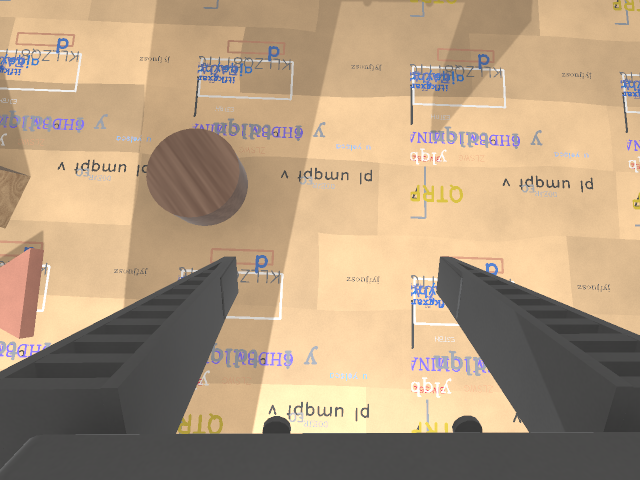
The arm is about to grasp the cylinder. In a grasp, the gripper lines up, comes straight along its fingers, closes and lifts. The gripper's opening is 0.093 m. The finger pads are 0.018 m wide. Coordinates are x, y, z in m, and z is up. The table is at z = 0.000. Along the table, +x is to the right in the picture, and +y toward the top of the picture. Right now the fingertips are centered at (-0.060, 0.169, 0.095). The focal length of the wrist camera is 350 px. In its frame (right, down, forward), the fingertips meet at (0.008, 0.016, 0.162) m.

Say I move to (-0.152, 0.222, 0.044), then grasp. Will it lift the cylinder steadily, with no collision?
No.

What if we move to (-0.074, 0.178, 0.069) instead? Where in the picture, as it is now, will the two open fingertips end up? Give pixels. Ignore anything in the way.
(221, 260) and (394, 260)

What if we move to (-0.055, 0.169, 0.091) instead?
(248, 275) and (444, 275)

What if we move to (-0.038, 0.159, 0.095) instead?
(284, 295) and (485, 295)

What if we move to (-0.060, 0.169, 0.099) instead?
(235, 274) and (440, 274)

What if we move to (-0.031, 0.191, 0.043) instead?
(303, 242) and (452, 242)

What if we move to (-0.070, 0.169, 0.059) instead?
(233, 277) and (397, 278)

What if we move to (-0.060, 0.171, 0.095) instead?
(237, 270) and (437, 270)
